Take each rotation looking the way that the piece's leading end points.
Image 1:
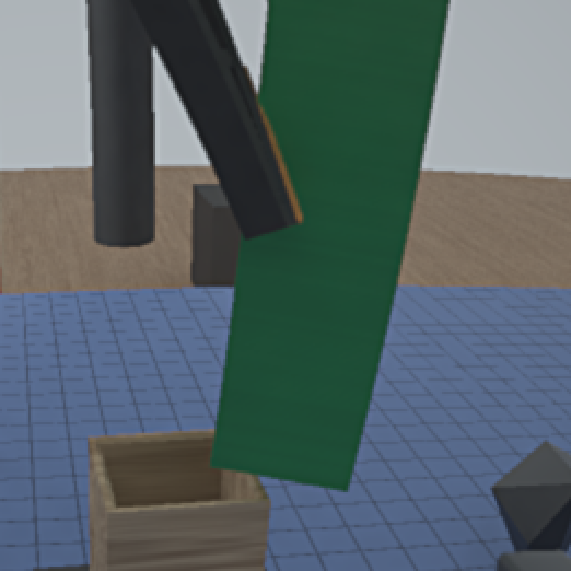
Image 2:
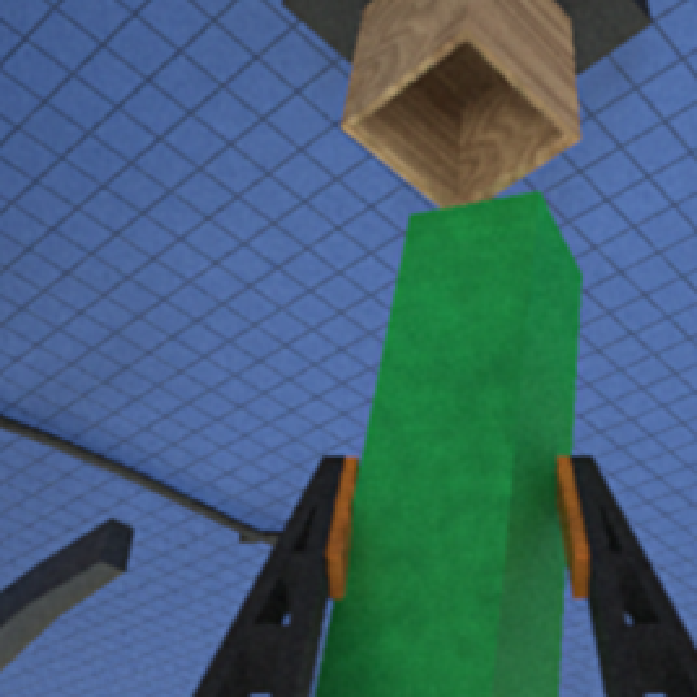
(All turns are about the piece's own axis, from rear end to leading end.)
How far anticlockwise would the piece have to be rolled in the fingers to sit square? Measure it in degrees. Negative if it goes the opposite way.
-23
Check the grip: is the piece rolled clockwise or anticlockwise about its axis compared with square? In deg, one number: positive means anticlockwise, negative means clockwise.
23
